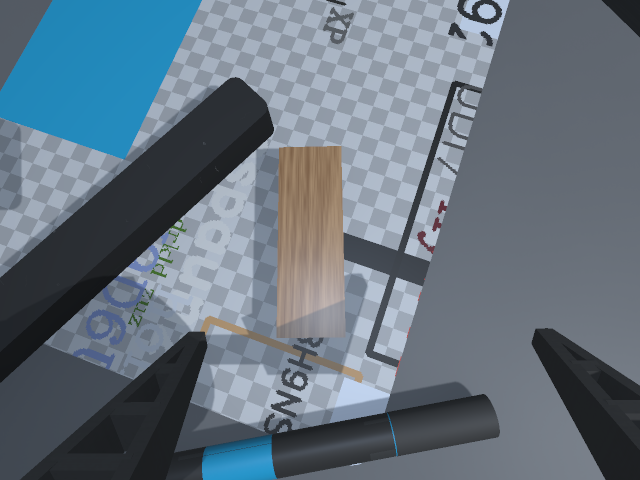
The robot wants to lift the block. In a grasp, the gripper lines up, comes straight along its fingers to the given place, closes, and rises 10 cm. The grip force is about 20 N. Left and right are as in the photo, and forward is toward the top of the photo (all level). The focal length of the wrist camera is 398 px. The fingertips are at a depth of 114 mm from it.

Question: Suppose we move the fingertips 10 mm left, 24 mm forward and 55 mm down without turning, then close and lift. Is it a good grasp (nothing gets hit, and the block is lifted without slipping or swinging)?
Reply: Yes.

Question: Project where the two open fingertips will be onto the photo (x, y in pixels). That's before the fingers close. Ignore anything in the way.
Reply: [225, 278] and [439, 275]
